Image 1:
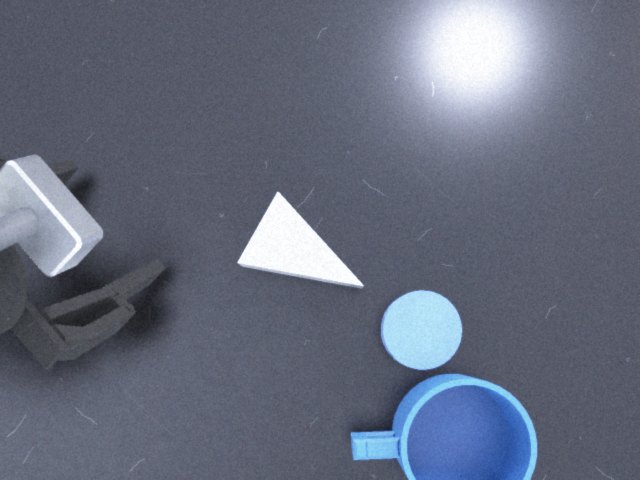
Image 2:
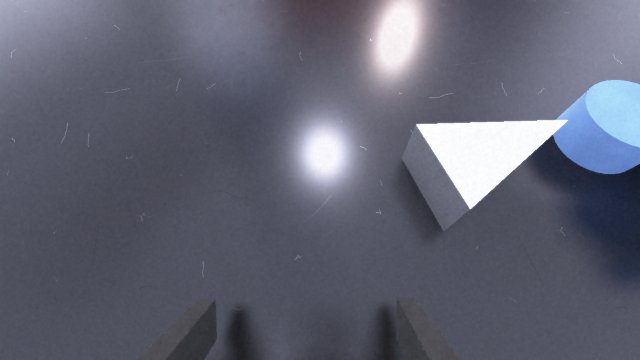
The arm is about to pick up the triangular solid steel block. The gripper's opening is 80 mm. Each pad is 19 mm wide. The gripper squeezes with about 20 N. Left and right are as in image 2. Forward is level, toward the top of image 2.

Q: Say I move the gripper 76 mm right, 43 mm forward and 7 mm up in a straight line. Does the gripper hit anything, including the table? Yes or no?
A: No
